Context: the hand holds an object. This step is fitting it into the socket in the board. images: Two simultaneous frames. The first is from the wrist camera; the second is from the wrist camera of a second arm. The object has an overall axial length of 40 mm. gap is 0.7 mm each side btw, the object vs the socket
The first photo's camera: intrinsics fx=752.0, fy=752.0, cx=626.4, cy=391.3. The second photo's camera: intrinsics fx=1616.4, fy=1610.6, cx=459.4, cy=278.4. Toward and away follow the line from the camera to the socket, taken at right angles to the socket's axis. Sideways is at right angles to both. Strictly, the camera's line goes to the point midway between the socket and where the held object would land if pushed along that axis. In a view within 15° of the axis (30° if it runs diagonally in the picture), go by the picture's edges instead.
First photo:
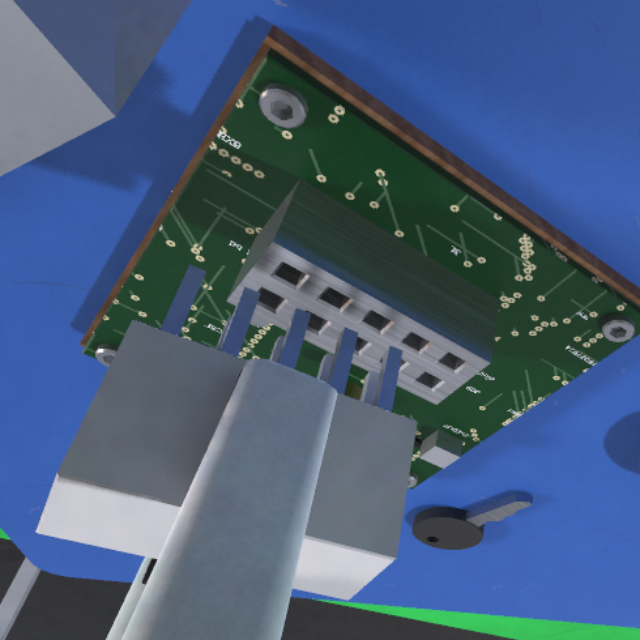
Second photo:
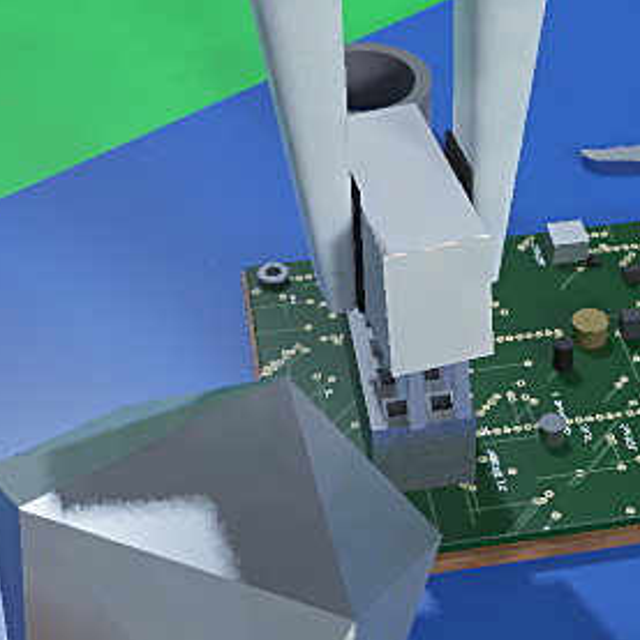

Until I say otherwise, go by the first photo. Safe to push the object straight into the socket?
Not yet. Tilt the object's tail end 2 degrees left, pivoting on its leading end. Roll it 6 degrees clockwise, as seen from its tail end. Move the object 11.3 mm right and 3.4 mm to the far side. Then guide it straight in.
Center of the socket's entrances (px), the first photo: (364, 333)
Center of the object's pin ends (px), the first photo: (292, 328)
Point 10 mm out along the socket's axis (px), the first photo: (352, 376)
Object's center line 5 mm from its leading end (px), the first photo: (285, 350)
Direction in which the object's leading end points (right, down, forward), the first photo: [-0.05, -0.79, 0.62]
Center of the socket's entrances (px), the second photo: (404, 344)
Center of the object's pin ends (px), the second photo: (413, 360)
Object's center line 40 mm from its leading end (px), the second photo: (400, 175)
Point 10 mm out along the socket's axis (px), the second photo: (403, 303)
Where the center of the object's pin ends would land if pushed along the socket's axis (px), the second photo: (414, 387)
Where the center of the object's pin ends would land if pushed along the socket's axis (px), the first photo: (303, 300)
